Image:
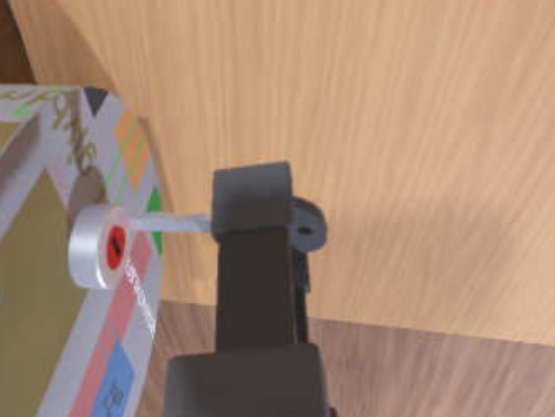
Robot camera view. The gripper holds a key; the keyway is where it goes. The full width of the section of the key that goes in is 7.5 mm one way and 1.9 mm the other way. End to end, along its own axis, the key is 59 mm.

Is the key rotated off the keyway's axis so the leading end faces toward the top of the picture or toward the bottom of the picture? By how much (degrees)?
1 degree down
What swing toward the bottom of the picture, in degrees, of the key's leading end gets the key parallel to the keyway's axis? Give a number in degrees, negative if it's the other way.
-1
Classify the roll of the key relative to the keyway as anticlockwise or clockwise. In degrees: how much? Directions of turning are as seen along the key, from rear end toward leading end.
Unclear from this view: probably between 2 degrees anticlockwise and 31 degrees anticlockwise. A closer look or another angle would help.
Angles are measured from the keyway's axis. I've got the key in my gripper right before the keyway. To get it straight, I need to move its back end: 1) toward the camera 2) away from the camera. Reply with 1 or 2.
2
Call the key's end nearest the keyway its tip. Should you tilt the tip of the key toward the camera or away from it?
toward
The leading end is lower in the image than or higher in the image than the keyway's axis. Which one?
higher
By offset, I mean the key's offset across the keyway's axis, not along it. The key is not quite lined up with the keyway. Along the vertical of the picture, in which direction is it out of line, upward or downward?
Upward
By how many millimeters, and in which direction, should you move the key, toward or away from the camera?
7.5 mm away from the camera
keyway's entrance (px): (116, 246)
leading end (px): (114, 220)
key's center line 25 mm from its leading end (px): (197, 222)
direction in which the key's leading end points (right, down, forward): [-0.97, 0.01, 0.26]
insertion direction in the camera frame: [-0.99, -0.03, 0.10]
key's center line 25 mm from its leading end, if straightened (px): (202, 224)
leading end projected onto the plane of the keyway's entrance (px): (108, 219)
